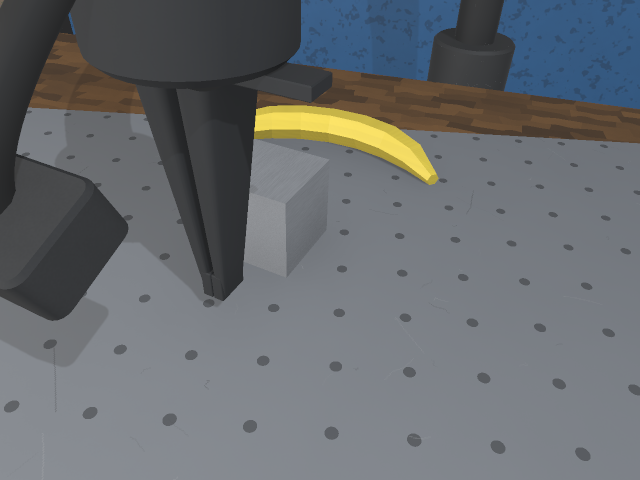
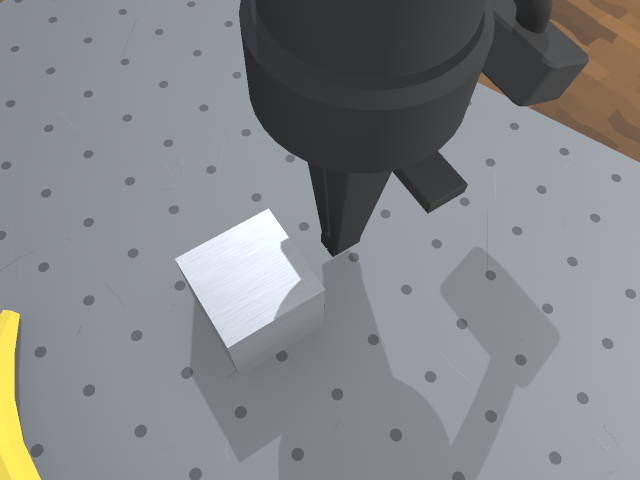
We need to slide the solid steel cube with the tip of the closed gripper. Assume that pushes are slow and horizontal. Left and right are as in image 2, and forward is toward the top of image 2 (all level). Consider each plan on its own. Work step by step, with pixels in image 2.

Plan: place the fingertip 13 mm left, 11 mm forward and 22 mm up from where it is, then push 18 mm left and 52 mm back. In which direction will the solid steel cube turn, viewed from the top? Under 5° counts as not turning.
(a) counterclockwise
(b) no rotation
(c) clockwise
Center of mass: (253, 294)
Path: (317, 204) to (280, 295)
Looking along the push, its line passes 14 mm left of the center of mass.
Pushing on the left turns it clockwise.
Answer: c

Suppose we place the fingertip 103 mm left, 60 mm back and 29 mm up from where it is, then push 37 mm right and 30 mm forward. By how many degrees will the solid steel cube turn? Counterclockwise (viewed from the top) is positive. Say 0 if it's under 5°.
Center of mass: (253, 294)
Path: (124, 325) to (210, 267)
Looking along the push, its line passes 19 mm left of the center of mass.
Pushing on the left turns it clockwise.
Answer: -21

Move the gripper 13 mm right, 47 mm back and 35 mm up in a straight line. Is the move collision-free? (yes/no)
Path of the gripper's tip: (340, 241) to (373, 295)
Height above the table: 12 mm to 47 mm
Nothing is in the way.
Answer: yes

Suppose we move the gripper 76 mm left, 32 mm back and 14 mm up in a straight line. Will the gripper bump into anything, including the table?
Path of the gripper's tip: (340, 241) to (194, 282)
Height above the table: 12 mm to 26 mm
After 22 mm, a finger hits the solid steel cube at (288, 237).
Answer: Yes.

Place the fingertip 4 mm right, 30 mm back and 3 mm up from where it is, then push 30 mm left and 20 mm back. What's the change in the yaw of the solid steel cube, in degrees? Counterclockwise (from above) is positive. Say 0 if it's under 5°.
Center of mass: (253, 294)
Path: (348, 288) to (291, 323)
Looking along the push, its line passes 20 mm left of the center of mass.
Pushing on the left turns it clockwise.
Answer: -26

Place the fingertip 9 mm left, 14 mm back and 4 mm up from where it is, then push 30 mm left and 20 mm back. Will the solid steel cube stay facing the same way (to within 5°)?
Center of mass: (253, 294)
Path: (325, 261) to (268, 294)
The line of the push goes through the center of mass.
That leaves almost no lever to turn it.
Answer: Yes

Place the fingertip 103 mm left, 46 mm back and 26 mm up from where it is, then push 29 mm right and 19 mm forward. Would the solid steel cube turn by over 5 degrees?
Center of mass: (253, 294)
Path: (131, 300) to (196, 264)
Looking along the push, its line passes 24 mm left of the center of mass.
Pushing on the left turns it clockwise.
Answer: Yes.

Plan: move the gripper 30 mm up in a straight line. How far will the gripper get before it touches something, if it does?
Path of the gripper's tip: (340, 241) to (343, 214)
Height above the table: 12 mm to 42 mm
Nothing is in the way.
Answer: All the way
